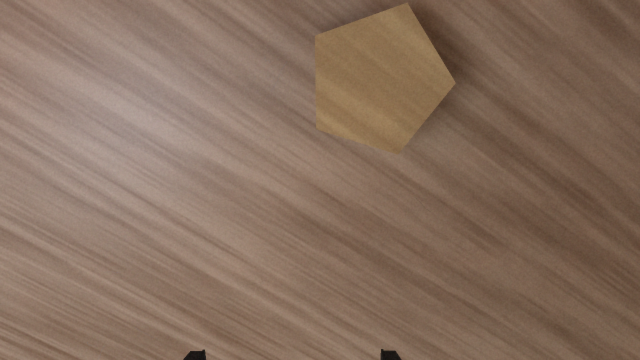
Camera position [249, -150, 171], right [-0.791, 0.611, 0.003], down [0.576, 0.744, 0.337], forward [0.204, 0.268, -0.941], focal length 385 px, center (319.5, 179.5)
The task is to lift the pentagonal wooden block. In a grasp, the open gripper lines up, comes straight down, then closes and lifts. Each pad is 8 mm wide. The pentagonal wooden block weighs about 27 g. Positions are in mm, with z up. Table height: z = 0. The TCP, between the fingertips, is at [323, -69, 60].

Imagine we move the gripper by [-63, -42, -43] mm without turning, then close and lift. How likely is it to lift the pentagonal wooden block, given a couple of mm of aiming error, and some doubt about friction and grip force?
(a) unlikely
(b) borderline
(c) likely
a
